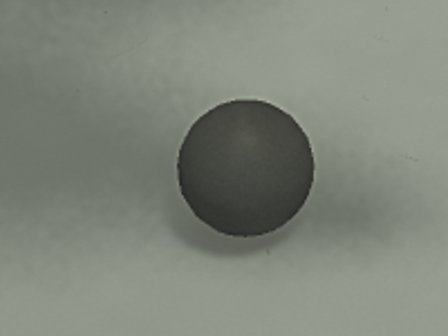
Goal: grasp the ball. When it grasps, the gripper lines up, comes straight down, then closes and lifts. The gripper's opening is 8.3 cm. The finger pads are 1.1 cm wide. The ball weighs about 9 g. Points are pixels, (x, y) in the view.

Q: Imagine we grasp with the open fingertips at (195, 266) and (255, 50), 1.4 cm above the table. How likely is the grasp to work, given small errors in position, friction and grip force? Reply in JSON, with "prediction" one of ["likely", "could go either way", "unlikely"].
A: {"prediction": "likely"}
